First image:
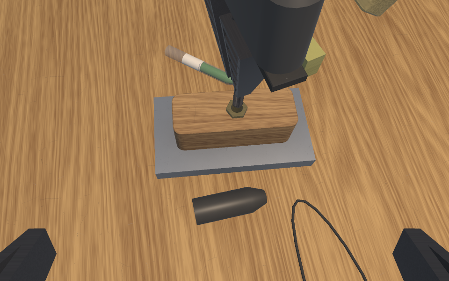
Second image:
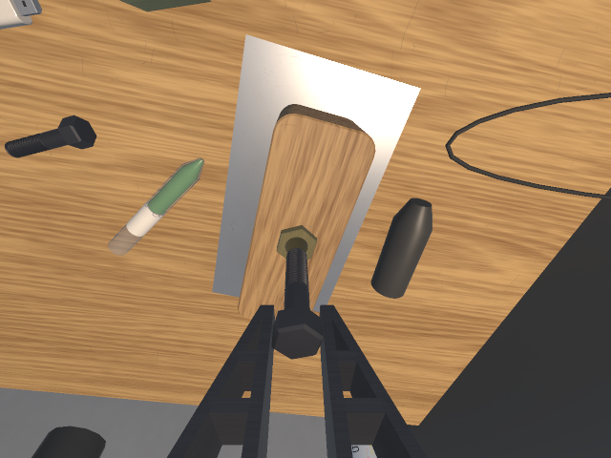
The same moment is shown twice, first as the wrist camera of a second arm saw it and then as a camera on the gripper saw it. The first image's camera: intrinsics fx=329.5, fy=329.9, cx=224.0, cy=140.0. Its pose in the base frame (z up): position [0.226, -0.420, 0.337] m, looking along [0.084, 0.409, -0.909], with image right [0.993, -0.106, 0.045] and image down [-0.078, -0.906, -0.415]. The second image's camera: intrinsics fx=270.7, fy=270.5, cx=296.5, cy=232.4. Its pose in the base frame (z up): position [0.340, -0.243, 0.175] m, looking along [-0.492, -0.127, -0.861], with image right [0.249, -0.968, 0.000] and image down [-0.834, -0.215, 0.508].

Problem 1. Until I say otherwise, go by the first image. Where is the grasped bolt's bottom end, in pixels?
(237, 103)
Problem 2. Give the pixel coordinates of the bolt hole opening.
(236, 107)
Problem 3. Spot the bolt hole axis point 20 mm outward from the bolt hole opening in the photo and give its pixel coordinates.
(238, 96)
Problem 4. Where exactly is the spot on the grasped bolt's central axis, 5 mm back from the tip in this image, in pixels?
(238, 100)
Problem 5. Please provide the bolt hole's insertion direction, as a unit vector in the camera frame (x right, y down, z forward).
[-0.04, 0.42, 0.91]
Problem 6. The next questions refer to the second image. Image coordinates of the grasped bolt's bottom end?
(296, 256)
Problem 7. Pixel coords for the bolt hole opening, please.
(296, 246)
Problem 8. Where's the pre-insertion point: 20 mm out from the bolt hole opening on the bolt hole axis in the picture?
(296, 272)
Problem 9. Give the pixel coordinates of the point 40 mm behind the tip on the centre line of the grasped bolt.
(297, 322)
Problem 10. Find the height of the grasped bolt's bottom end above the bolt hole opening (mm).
7.9 mm
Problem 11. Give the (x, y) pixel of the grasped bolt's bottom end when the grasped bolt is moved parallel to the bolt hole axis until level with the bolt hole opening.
(296, 247)
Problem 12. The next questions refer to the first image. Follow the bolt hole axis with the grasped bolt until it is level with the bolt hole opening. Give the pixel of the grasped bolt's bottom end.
(236, 107)
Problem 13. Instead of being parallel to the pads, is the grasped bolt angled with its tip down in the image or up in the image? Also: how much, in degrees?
Hard to tell from this view: somewhere between 4° up and 26° down. A closer look or another angle would help.
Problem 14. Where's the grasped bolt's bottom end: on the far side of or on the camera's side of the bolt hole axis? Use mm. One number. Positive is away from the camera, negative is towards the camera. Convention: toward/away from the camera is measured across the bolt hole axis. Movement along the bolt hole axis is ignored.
0.0
